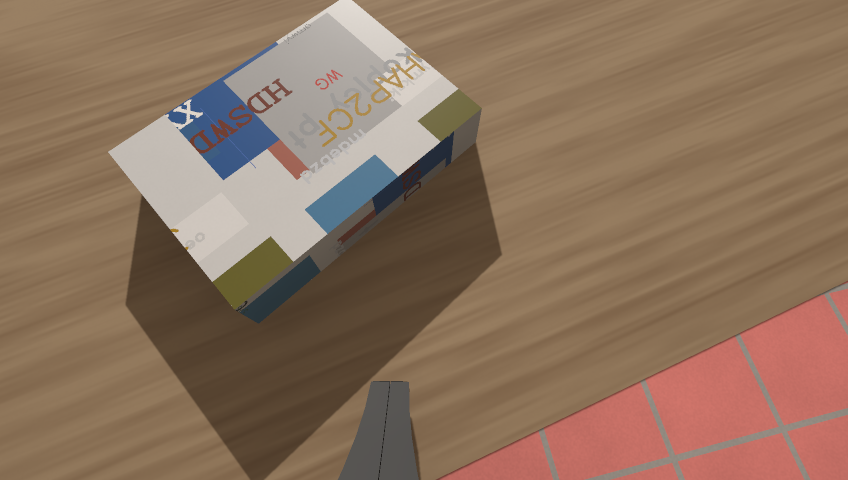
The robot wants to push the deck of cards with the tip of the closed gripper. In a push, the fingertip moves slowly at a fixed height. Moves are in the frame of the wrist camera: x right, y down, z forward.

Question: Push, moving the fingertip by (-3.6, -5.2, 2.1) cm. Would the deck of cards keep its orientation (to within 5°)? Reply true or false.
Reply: false
